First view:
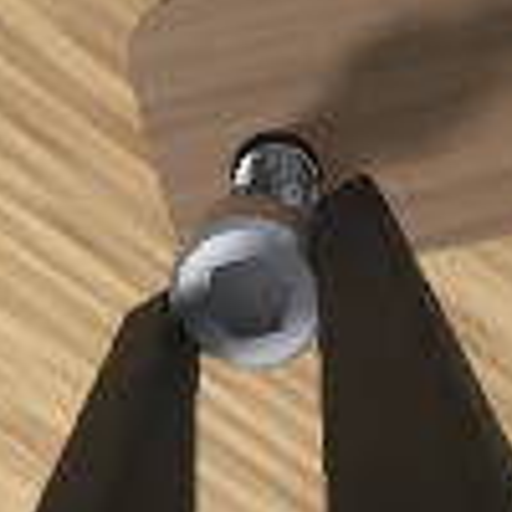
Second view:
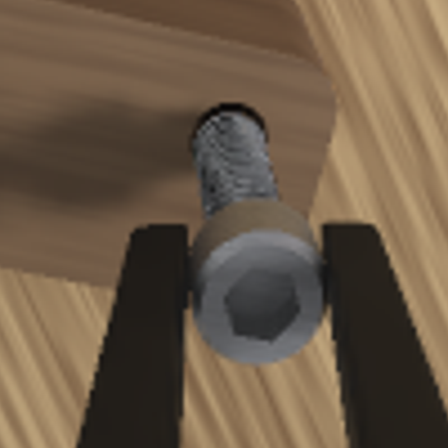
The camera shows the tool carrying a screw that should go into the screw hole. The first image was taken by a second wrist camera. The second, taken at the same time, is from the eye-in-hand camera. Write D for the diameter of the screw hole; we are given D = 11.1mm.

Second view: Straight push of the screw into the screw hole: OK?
Yes. It's lined up and straight, so push it straight in.
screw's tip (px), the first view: [278, 181]
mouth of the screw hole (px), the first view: [276, 174]
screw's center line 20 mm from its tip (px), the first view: [260, 249]
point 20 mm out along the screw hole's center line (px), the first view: [258, 239]
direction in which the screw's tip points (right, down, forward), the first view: [0.11, -0.16, 0.98]
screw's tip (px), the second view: [229, 145]
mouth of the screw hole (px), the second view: [229, 140]
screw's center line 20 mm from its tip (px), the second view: [248, 237]
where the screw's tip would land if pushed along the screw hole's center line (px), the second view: [227, 137]
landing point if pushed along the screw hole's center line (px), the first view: [279, 176]
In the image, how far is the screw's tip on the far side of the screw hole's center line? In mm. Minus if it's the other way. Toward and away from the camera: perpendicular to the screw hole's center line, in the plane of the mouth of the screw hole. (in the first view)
0
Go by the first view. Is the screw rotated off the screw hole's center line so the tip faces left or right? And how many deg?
0°
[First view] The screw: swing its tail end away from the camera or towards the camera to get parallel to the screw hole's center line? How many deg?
0°
